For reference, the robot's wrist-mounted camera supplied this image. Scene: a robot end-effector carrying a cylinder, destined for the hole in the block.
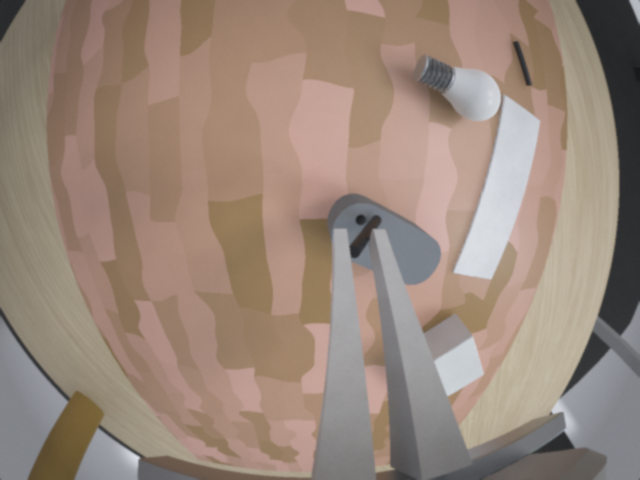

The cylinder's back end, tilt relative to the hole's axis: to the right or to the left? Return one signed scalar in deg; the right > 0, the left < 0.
-28
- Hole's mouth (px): [360, 220]
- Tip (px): [376, 220]
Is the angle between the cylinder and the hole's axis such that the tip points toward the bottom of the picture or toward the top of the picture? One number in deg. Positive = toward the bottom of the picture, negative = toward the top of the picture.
-5
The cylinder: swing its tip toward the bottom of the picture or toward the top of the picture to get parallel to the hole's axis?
Down
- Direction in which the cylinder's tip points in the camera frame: [0.43, -0.40, 0.81]
